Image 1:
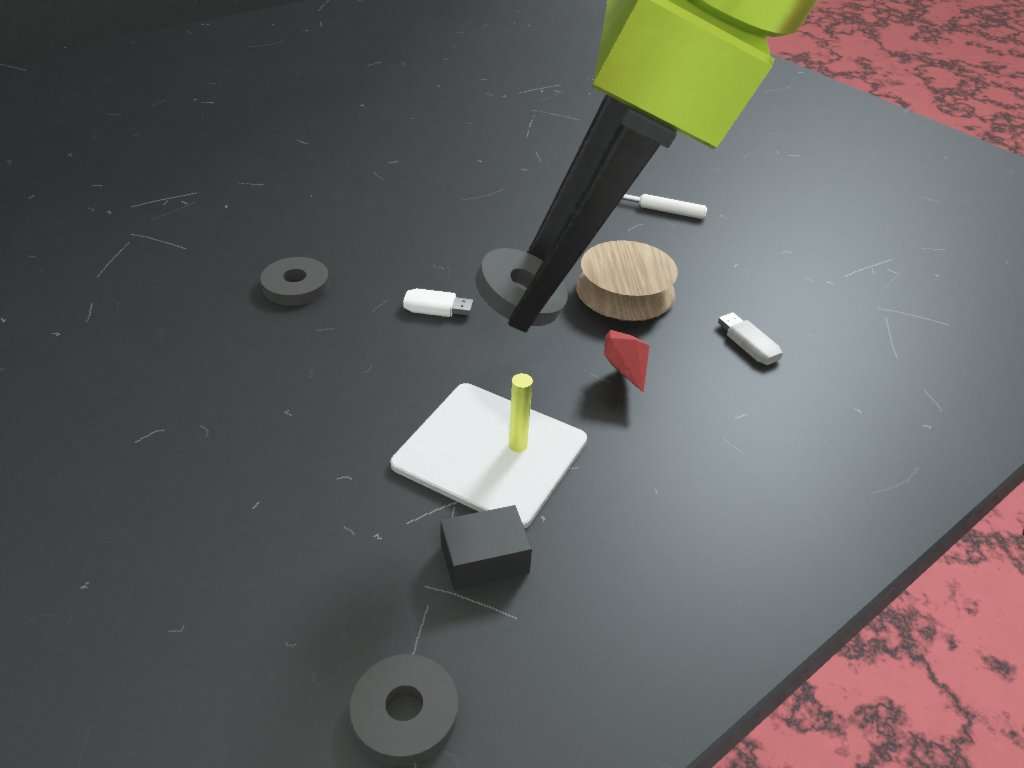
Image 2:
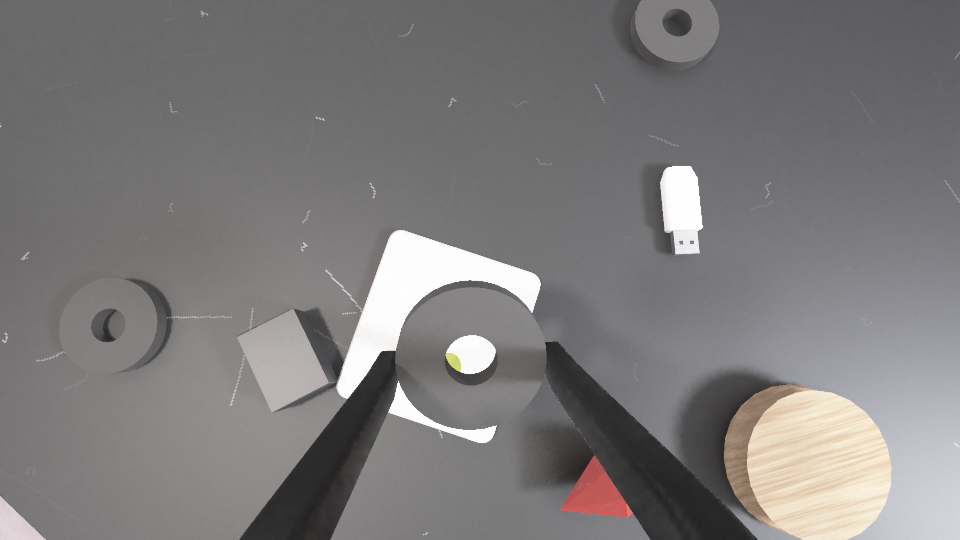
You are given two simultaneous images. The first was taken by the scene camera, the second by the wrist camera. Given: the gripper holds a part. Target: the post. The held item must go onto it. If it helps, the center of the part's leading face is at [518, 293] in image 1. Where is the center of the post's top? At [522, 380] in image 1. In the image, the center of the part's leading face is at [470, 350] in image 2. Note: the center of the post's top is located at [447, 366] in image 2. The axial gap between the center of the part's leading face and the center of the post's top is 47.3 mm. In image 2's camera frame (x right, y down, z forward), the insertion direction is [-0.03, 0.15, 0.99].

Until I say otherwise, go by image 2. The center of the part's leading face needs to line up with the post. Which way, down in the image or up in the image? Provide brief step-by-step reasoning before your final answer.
Leading end at [470, 350], post at [447, 366]
Gap along the axis ≈ 47.3 mm
Pushed straight on, it lands at [468, 350]
Its miss has a component of 15.5 px up in the image
Scale that way ≈ 2.63 px/mm
Offset = 15.5 / 2.63 = 5.9 mm
Answer: Down
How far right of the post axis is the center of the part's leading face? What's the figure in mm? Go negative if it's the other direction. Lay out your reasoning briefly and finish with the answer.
Leading end at [470, 350], post at [447, 366]
Gap along the axis ≈ 47.3 mm
Pushed straight on, it lands at [468, 350]
Its miss has a component of 20.3 px right
Scale that way ≈ 2.6 px/mm
Offset = 20.3 / 2.6 = 7.8 mm
Answer: 7.8
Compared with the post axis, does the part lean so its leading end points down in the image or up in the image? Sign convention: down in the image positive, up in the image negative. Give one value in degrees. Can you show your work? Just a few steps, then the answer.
Leading end at [470, 350]
10 mm back along its center line: [471, 362]
If it were straight, that would be at [470, 349]
The difference has a component of 12.7 px down in the image
At about 3.55 px/mm, that's 12.7 / 3.55 = 3.6 mm
Its rear end leans asin(3.6 / 10) = 21° that way, so its leading end points up in the image
Answer: -21
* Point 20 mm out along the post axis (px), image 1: [524, 349]
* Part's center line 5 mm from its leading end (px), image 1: [522, 285]
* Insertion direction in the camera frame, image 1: [-0.04, 0.73, 0.68]
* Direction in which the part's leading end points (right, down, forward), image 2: [-0.05, -0.22, 0.97]
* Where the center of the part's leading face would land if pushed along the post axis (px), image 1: [513, 368]
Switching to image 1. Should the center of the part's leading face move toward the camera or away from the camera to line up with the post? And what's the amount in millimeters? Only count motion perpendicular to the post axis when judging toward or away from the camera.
8.6 mm toward
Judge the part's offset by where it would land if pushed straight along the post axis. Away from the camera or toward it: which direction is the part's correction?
Toward the camera.
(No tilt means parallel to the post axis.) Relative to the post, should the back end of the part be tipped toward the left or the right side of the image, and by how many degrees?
Toward the left side, 21 degrees
